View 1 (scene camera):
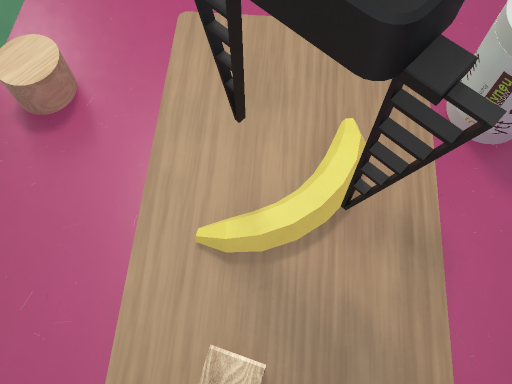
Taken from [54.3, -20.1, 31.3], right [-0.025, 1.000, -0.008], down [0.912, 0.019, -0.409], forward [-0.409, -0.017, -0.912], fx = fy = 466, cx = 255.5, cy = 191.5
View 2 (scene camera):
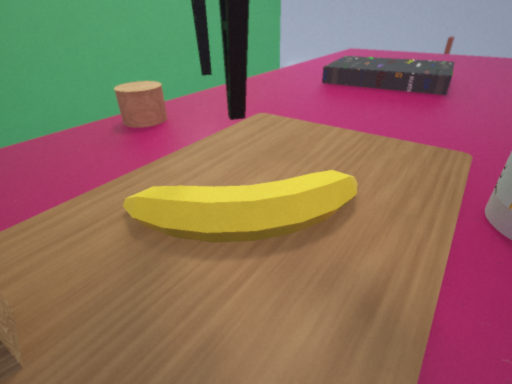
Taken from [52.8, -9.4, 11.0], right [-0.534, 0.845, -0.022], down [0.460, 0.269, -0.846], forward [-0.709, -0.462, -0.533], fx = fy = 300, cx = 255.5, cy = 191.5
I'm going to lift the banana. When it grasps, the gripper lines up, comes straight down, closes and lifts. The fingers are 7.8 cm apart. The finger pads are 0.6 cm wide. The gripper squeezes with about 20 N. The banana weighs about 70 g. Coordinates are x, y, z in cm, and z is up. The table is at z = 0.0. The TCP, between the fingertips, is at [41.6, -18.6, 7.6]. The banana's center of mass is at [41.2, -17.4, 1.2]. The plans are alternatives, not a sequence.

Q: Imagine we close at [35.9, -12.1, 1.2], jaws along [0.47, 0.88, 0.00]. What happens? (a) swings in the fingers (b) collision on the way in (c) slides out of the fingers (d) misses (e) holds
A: c

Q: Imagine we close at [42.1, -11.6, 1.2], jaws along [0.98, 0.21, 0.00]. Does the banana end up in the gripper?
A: No
